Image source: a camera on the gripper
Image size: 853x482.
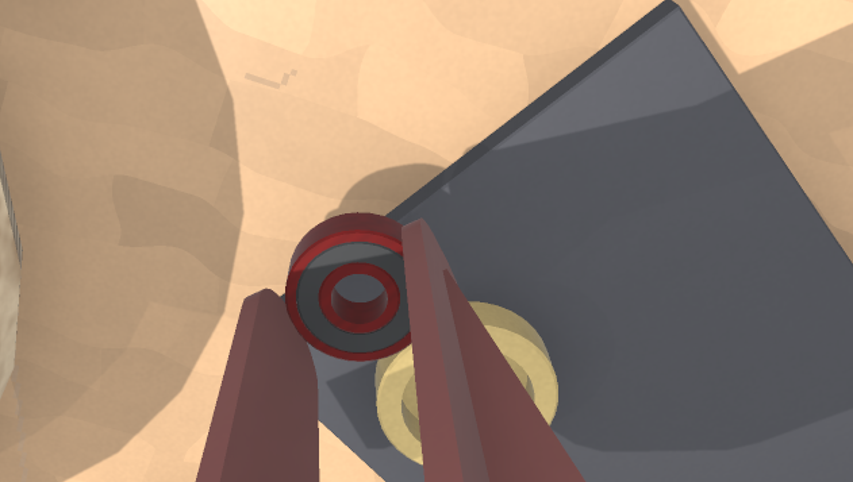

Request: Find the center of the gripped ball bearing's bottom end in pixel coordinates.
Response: (359, 278)
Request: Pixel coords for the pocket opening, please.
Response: (467, 403)
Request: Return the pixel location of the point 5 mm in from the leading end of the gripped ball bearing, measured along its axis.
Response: (359, 297)
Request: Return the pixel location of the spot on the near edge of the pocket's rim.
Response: (461, 348)
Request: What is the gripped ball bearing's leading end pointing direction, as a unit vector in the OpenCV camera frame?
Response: [0.03, -0.46, 0.89]
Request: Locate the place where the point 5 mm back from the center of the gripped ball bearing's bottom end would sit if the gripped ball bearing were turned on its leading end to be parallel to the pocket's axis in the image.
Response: (360, 298)
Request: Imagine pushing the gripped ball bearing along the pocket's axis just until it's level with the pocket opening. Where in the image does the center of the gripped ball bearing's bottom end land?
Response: (359, 270)
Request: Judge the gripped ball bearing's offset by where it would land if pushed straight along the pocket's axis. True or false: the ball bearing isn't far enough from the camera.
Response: True
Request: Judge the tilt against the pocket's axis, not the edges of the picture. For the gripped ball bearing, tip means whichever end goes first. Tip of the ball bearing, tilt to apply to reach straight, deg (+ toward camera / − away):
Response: 2°
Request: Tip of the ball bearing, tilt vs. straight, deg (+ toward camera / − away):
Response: -2°
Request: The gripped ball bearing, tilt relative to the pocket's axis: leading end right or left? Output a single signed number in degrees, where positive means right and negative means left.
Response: +2
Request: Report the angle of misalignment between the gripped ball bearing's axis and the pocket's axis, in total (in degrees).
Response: 3
